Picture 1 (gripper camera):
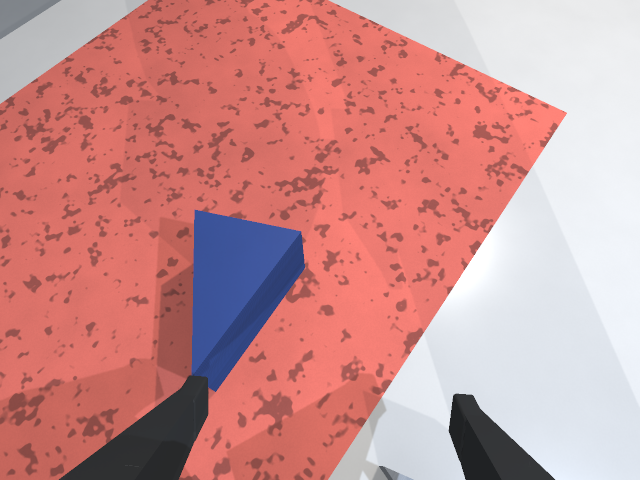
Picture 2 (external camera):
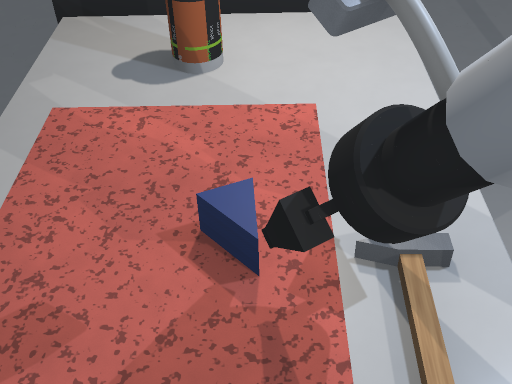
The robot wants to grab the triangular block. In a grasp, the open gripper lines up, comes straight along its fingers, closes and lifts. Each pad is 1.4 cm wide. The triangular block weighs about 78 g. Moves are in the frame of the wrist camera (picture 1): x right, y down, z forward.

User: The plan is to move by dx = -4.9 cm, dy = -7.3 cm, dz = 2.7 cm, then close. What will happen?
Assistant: The fingers miss it, and close on air.

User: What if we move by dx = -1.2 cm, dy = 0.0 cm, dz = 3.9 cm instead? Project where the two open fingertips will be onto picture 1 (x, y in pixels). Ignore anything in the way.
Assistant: (203, 366) and (399, 379)

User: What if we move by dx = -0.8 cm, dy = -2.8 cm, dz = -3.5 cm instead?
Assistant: (153, 344) and (459, 364)

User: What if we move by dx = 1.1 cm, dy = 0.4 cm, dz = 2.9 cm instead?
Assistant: (249, 381) and (455, 395)

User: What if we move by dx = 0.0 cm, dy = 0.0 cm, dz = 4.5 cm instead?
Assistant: (232, 362) and (422, 375)

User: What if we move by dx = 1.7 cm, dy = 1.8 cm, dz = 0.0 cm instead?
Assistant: (252, 442) and (495, 460)

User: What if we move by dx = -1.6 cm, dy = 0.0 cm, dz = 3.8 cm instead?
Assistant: (194, 367) and (390, 380)

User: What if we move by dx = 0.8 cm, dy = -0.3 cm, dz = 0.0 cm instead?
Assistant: (228, 386) and (470, 403)

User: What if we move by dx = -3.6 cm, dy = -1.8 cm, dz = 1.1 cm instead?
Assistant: (127, 341) and (351, 356)
